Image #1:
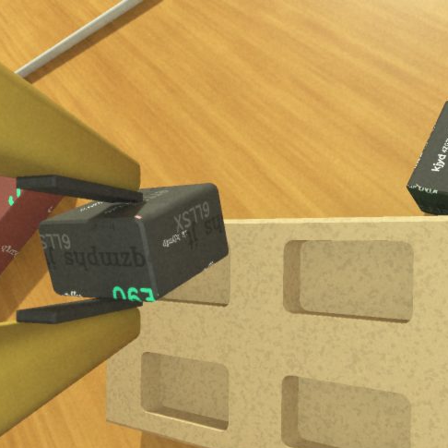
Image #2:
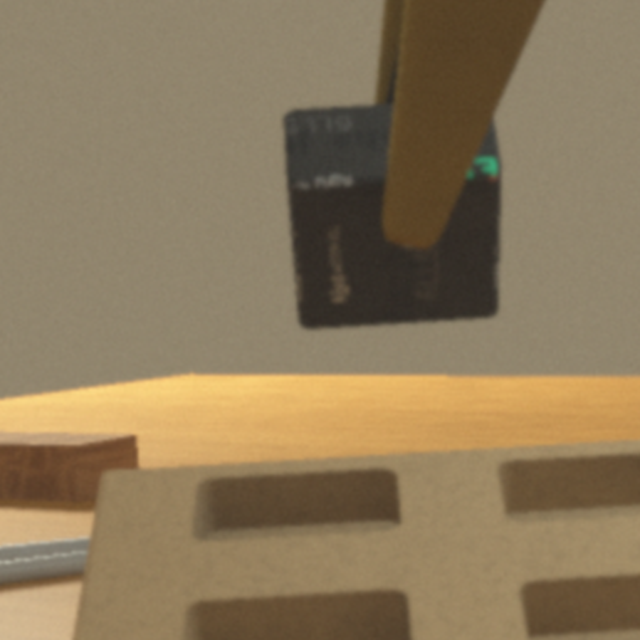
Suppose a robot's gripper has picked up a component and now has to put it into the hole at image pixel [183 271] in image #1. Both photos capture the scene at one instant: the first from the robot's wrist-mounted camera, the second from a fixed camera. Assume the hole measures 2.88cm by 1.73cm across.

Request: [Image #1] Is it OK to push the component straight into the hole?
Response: No. Swing the component's back end 18 degrees toward the top of the picture, pivoting on its leading end. Shift the component 12.0 mm toward the bottom of the picture and 15.8 mm away from the viewer. Then guide it straight in.
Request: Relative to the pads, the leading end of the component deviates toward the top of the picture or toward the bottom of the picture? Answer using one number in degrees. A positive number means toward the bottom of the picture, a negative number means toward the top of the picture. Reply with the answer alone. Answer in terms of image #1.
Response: -18
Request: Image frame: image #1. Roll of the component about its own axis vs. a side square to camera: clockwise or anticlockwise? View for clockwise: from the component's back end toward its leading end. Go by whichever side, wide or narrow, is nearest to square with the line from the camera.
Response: Clockwise
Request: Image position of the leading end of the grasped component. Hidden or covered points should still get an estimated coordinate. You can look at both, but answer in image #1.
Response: [170, 221]
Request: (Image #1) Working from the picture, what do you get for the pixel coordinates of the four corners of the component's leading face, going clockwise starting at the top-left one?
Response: [118, 192], [216, 184], [228, 254], [131, 253]
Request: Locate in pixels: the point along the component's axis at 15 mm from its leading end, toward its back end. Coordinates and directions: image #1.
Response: [128, 242]
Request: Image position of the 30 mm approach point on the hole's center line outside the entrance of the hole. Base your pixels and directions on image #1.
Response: [107, 275]
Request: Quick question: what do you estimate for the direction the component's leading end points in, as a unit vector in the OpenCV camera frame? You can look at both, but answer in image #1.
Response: [0.64, -0.31, 0.70]
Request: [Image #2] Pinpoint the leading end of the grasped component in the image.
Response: [395, 287]
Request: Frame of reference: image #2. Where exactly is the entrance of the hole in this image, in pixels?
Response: [297, 503]
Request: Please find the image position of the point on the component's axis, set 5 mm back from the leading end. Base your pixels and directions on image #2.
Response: [394, 260]
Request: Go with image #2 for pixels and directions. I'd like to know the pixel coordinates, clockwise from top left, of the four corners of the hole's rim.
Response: [196, 478], [396, 467], [402, 530], [191, 542]
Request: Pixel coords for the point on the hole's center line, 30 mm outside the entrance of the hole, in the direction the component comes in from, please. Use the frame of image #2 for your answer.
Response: [281, 309]
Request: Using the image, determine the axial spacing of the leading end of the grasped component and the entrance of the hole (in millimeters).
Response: 26.6 mm
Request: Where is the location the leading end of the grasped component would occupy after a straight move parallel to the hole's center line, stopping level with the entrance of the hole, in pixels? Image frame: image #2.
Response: [403, 454]
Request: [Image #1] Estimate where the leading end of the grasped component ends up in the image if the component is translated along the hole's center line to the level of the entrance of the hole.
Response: [234, 224]
